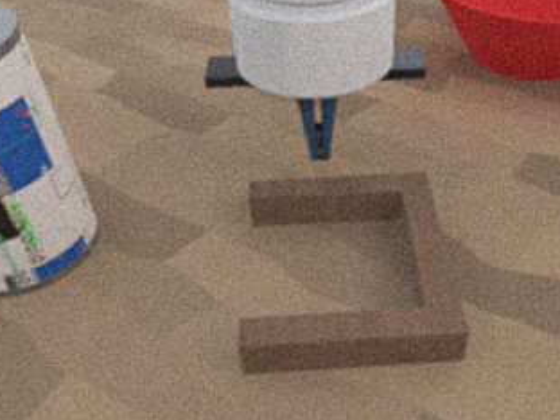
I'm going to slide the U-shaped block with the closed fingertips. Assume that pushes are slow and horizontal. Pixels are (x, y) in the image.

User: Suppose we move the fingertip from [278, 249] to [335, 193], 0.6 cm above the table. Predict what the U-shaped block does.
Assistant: It slides, and turns clockwise by about 15° (seen from above).
